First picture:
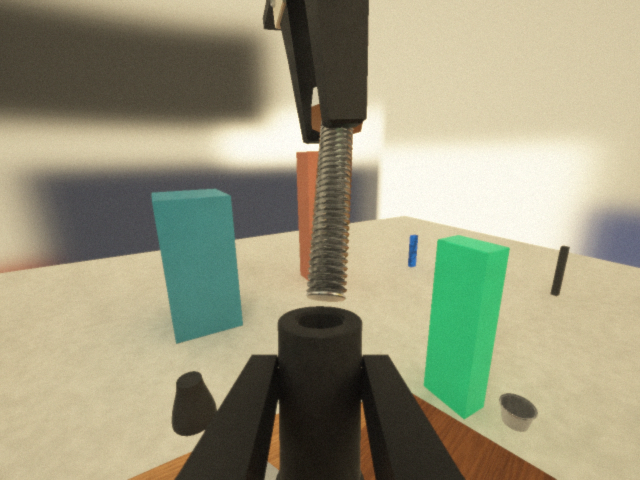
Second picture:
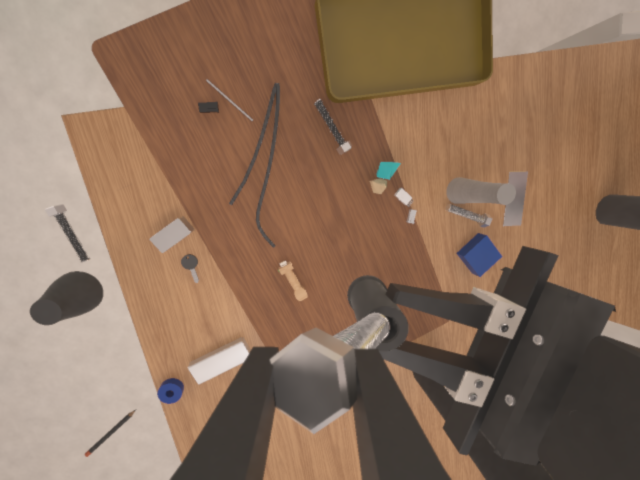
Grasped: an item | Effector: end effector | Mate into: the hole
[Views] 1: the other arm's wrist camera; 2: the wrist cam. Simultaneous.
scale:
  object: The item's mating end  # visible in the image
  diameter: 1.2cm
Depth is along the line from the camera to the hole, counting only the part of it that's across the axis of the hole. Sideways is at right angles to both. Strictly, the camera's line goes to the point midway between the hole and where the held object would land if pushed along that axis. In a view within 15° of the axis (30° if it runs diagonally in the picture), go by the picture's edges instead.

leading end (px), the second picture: [376, 325]
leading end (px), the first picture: [325, 298]
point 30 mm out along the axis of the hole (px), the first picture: [319, 206]
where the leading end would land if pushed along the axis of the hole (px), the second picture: [375, 322]
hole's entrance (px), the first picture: [319, 318]
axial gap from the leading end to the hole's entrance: 4 mm
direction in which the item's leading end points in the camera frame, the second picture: [0.39, 0.09, 0.92]
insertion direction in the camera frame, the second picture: [0.00, -0.14, 0.99]
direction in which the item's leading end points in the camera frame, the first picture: [-0.07, 0.93, -0.35]
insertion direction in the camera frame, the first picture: [0.00, 1.00, 0.09]
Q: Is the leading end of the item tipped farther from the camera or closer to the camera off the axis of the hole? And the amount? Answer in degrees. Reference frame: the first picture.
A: 26.2 degrees closer
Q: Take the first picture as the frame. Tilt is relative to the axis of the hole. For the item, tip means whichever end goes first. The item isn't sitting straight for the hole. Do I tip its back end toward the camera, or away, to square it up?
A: Toward
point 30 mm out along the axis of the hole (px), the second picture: [402, 364]
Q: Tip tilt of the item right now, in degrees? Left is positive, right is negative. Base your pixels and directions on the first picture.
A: +3.8°
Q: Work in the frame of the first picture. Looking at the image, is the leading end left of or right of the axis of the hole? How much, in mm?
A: 2 mm right
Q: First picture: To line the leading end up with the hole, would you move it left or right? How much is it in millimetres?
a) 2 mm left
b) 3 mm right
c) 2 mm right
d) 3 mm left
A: a
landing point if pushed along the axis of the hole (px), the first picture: [325, 312]
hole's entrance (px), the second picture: [384, 329]
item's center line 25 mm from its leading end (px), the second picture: [362, 337]
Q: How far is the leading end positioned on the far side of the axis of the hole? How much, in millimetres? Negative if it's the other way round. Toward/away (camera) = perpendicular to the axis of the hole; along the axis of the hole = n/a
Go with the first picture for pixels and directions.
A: 5
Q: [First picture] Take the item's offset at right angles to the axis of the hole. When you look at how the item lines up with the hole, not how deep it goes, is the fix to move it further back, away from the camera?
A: No
